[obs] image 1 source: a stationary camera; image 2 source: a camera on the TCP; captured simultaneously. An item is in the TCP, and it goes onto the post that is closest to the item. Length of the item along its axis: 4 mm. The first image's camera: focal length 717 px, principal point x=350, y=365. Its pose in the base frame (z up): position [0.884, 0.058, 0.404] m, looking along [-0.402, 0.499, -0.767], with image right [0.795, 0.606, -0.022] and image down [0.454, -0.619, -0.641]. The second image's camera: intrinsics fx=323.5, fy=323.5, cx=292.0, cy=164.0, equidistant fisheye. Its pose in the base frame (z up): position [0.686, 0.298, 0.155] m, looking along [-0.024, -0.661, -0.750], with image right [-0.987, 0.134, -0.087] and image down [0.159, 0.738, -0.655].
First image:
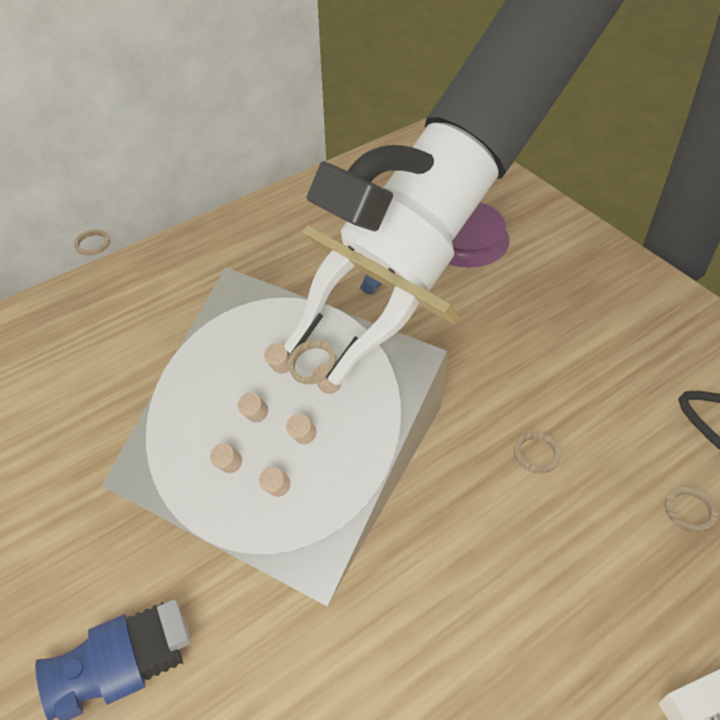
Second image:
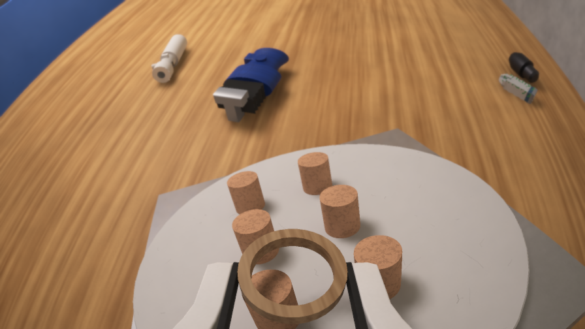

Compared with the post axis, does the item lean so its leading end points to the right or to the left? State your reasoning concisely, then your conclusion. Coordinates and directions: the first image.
Leading end at x=313, y=364
10 mm back along its center line: x=308, y=355
If it were straight, that would be at x=309, y=358
The difference has a component of 0.7 px to the left
At about 1.62 px/mm, that's 0.7 / 1.62 = 0.4 mm
Its tail end leans asin(0.4 / 10) = 2° that way, so its leading end points to the right
Answer: Right

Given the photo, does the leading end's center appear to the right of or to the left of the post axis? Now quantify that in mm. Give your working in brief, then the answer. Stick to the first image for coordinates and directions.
Leading end at x=313, y=364, post at x=324, y=374
Gap along the axis ≈ 3.7 mm
Pushed straight on, it lands at x=314, y=366
Its miss has a component of 9.9 px to the left
Scale that way ≈ 1.58 px/mm
Offset = 9.9 / 1.58 = 6.3 mm
Answer: 6.3 mm left

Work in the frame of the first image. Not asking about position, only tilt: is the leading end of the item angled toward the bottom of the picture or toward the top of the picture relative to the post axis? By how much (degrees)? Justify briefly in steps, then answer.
Leading end at x=313, y=364
10 mm back along its center line: x=308, y=355
If it were straight, that would be at x=309, y=358
The difference has a component of 3.6 px toward the top of the picture
At about 1.55 px/mm, that's 3.6 / 1.55 = 2.3 mm
Its tail end leans asin(2.3 / 10) = 13° that way, so its leading end points toward the bottom of the picture
Answer: 13° down

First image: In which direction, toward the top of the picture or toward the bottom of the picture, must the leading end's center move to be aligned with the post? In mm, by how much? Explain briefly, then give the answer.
Leading end at x=313, y=364, post at x=324, y=374
Gap along the axis ≈ 3.7 mm
Pushed straight on, it lands at x=314, y=366
Its miss has a component of 8.9 px toward the top of the picture
Scale that way ≈ 1.53 px/mm
Offset = 8.9 / 1.53 = 5.8 mm
Answer: 5.8 mm down
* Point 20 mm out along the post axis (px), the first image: x=316, y=363
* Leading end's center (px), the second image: x=292, y=277
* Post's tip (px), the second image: x=266, y=287
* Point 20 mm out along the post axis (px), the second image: x=248, y=237
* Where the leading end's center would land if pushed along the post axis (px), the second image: x=294, y=285

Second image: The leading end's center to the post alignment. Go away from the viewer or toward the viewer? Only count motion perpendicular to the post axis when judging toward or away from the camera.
Away

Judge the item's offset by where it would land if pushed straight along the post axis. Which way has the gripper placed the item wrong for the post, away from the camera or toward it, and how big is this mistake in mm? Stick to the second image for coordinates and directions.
Toward the camera, 2.6 mm.

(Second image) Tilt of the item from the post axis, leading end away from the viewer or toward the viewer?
Away

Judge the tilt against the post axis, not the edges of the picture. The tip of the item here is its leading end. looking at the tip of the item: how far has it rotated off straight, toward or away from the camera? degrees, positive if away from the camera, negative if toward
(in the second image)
+11°
